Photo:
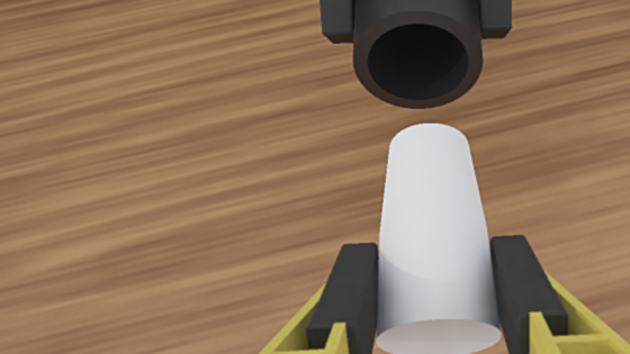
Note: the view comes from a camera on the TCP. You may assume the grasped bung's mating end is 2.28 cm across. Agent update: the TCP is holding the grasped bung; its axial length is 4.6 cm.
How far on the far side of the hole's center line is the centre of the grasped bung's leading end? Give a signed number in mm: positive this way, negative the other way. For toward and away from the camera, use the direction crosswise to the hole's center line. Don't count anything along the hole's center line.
8.0
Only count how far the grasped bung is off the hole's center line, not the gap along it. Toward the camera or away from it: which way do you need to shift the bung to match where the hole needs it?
Toward
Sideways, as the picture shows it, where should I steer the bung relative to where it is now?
Further left
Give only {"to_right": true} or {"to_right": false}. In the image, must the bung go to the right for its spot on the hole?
{"to_right": false}
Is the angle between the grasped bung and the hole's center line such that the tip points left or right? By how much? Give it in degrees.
Left, 1°
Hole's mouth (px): (418,64)
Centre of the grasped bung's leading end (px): (429,149)
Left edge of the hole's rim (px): (367,65)
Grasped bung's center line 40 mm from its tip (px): (437,312)
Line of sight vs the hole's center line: 44°
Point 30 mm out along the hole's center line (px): (420,171)
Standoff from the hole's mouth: 18.3 mm
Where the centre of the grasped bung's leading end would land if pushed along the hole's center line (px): (427,89)
